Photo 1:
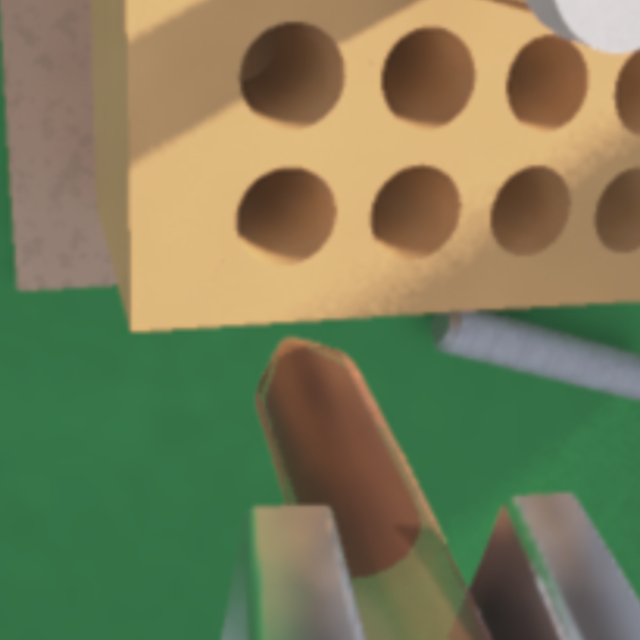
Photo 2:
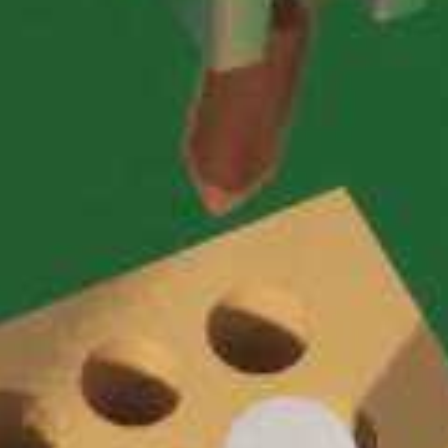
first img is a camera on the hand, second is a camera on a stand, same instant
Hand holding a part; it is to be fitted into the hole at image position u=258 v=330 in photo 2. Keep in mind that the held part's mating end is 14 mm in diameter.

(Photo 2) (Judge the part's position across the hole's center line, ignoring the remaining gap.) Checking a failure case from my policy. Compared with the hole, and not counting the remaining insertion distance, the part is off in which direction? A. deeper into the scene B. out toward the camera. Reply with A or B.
A
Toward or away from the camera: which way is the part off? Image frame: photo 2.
Away from the camera
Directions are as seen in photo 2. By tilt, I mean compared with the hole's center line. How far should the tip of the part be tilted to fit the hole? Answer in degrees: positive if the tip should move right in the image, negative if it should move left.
+4°
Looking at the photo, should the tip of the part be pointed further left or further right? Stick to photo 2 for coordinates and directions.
It should be pointed further right.
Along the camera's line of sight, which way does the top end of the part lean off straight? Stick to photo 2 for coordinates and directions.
Away from the camera
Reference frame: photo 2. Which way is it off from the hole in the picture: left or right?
Left
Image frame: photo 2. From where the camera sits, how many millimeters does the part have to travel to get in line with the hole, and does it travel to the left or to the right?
8 mm, to the right
